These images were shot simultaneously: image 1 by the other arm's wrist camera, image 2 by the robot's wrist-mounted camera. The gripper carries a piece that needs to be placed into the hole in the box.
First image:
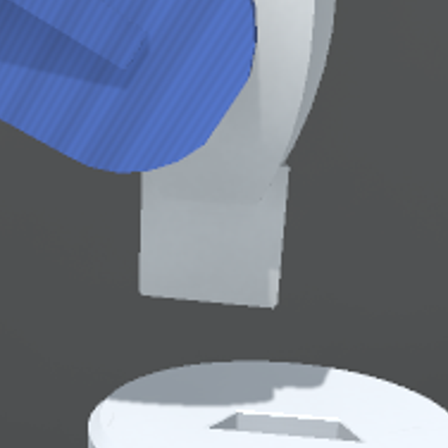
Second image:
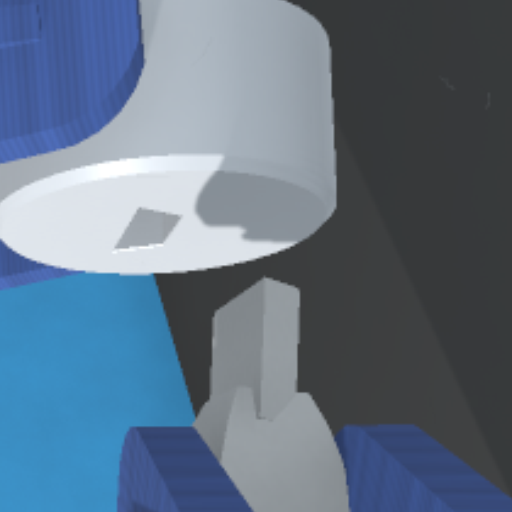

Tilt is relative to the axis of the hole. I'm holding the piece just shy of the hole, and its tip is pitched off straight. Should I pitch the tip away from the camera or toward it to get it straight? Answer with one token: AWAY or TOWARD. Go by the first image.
TOWARD
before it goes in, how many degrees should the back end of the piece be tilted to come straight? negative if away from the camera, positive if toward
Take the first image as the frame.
-5°
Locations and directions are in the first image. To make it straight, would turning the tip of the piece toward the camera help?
Yes
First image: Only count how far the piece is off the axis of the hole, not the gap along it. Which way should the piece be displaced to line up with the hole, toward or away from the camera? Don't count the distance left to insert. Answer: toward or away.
toward
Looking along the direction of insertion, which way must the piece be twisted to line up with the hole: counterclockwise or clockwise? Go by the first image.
counterclockwise
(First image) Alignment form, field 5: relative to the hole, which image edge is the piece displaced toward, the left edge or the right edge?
Left edge
